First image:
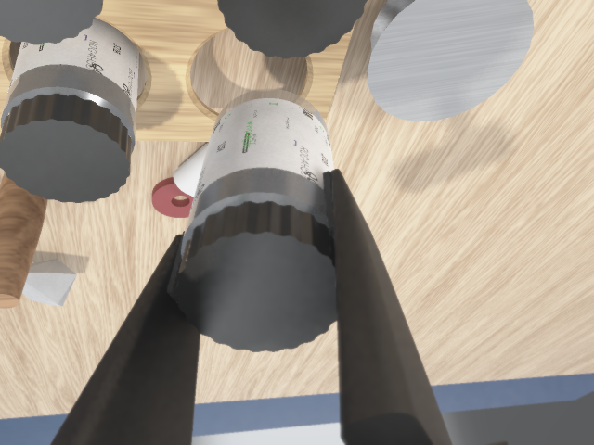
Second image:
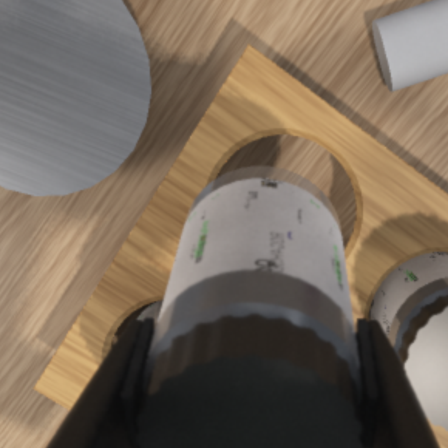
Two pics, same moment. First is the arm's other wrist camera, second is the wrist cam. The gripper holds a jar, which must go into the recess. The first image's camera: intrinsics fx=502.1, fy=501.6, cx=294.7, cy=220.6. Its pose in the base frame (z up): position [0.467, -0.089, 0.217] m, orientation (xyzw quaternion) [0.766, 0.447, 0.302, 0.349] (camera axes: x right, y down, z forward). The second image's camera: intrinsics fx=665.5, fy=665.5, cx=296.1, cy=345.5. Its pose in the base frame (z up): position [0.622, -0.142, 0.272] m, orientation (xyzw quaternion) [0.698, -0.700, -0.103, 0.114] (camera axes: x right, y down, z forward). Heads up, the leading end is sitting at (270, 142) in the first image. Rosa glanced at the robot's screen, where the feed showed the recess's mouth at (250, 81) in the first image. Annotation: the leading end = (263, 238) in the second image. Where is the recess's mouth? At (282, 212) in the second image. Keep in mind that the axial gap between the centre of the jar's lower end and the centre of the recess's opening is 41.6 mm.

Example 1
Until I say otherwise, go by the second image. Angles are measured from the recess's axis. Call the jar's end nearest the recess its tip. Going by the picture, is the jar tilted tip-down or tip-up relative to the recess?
tip-up
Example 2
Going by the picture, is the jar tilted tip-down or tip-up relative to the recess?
tip-up
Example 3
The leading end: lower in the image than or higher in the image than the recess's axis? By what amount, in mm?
lower, 2.4 mm
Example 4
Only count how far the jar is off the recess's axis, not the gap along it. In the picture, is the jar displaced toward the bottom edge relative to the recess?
Yes
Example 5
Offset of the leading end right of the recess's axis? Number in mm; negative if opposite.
-5.3
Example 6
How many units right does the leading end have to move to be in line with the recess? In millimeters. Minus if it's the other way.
5.3
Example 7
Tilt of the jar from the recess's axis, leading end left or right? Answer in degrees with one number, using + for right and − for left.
0
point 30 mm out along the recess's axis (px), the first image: (258, 130)
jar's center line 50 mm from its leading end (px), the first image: (265, 223)
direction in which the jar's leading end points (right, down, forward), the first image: [-0.01, -0.60, 0.80]
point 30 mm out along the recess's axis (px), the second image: (282, 223)
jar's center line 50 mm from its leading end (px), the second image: (256, 345)
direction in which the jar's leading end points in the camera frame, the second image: [-0.01, -0.60, 0.80]
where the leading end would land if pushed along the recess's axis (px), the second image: (267, 219)
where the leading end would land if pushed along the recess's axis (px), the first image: (258, 71)
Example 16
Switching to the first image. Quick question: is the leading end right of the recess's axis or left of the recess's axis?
right
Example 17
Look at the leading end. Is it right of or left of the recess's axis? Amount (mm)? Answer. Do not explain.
right, 4.1 mm
